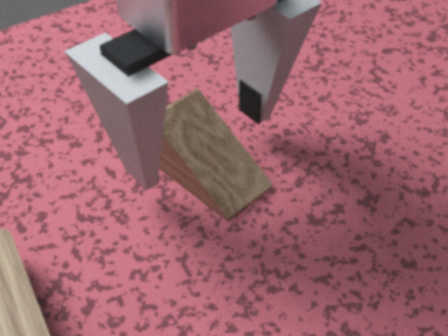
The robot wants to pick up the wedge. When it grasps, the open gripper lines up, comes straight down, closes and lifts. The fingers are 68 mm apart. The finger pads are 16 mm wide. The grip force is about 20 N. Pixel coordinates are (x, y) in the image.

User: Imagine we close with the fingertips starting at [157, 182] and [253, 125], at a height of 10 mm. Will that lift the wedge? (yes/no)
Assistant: yes
